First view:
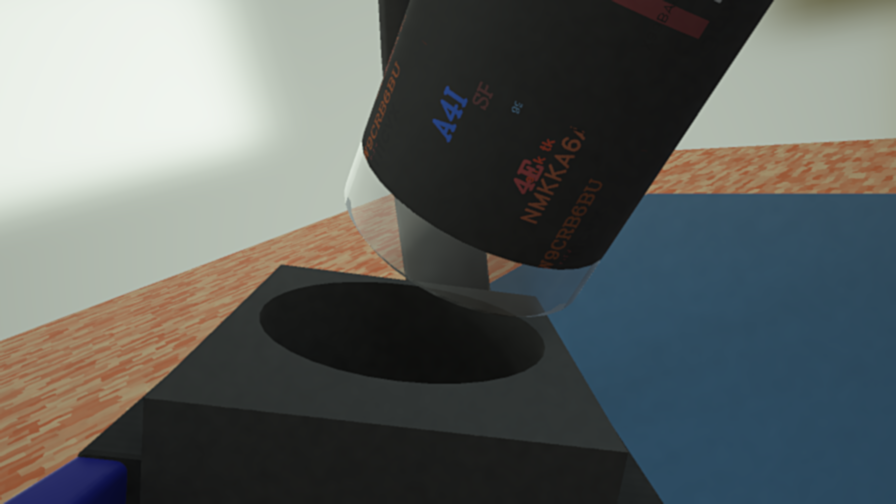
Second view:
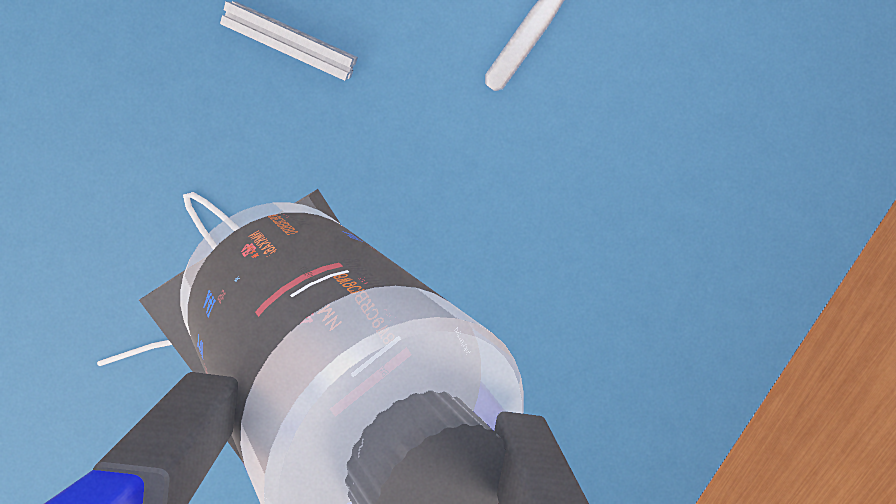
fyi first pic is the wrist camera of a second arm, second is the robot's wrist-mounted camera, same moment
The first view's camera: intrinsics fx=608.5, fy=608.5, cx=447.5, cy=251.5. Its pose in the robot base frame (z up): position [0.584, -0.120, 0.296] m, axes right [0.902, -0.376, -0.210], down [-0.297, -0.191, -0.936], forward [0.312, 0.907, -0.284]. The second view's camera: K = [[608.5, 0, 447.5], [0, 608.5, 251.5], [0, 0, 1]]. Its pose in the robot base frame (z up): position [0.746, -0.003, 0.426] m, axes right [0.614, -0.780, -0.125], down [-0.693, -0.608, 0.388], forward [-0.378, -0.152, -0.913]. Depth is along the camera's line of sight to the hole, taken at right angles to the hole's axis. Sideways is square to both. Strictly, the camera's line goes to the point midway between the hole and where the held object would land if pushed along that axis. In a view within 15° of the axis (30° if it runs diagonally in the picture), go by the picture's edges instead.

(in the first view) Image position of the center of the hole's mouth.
[405, 322]
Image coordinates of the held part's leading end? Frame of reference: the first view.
[463, 234]
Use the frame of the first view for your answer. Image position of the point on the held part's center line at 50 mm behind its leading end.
[570, 20]
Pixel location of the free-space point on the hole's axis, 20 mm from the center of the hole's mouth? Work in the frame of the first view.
[417, 228]
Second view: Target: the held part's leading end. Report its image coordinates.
[275, 287]
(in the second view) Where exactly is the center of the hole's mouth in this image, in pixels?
[280, 327]
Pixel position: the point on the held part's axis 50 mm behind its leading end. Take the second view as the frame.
[332, 356]
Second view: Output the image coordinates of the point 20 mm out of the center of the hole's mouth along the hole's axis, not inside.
[271, 344]
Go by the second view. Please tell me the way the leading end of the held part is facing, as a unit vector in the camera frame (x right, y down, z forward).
[-0.51, -0.30, 0.80]
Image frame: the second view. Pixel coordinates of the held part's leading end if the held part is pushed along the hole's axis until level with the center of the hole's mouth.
[282, 276]
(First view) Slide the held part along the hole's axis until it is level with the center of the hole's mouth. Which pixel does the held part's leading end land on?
[453, 307]
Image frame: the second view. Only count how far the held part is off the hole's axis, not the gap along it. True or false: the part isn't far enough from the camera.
True
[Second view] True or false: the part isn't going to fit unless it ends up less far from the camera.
False
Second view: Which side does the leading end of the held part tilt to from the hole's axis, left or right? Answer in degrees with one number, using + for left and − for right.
25
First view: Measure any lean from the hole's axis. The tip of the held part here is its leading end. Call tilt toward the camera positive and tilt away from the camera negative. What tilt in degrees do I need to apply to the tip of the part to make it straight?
+21°
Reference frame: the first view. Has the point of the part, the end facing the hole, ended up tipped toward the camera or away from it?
Away from it
